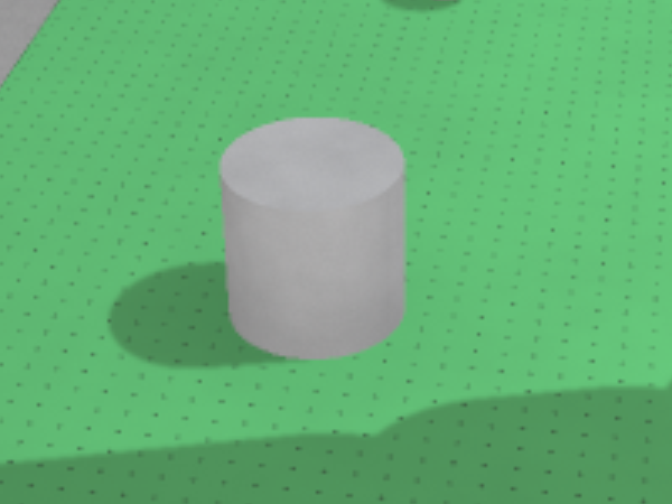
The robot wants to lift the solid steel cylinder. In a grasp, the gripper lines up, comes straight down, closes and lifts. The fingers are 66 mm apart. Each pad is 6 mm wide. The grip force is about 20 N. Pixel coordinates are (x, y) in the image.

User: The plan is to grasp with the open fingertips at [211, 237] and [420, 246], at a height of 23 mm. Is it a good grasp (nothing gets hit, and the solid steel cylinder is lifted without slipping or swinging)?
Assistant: Yes.
